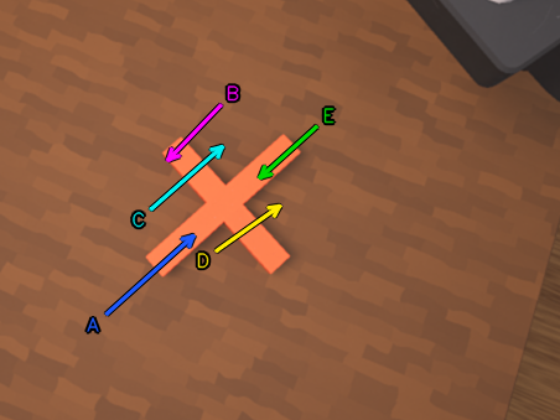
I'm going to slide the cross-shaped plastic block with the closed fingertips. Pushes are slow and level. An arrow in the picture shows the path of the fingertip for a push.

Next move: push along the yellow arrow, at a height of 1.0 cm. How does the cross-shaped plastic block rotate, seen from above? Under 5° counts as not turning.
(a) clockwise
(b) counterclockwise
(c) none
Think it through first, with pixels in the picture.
The push goes from (216, 250) to (279, 206).
In the picture, it goes mostly right.
The center of mass is at (224, 204).
The push's line passes below the center of mass.
Pushing right, below the center of mass, turns it counterclockwise.
Answer: b
